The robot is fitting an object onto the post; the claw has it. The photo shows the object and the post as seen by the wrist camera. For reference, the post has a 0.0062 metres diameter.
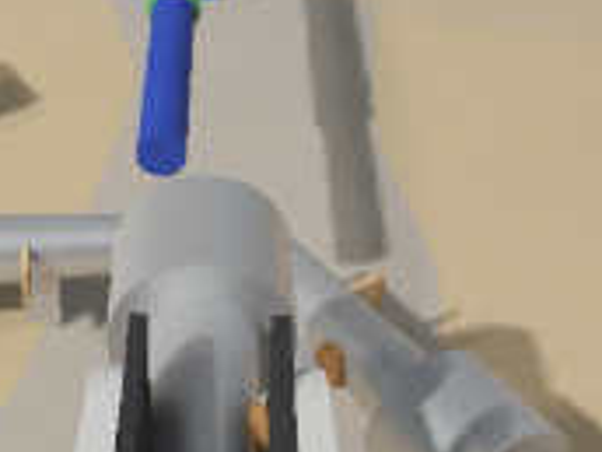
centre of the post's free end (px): [161, 155]
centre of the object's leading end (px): [203, 245]
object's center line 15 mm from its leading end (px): [202, 340]
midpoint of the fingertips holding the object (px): [207, 414]
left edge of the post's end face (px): [135, 154]
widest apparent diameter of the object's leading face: 174 px
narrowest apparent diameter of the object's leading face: 139 px
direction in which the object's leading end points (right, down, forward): [-0.04, -0.54, 0.84]
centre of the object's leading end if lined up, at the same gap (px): [150, 285]
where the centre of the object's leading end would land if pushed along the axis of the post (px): [207, 118]
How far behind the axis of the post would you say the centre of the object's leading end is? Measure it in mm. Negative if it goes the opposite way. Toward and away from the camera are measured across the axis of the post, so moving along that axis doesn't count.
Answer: -5.7
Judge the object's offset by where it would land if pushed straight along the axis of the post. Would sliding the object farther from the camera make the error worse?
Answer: No
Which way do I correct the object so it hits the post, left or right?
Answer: left
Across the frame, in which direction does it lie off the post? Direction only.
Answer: right
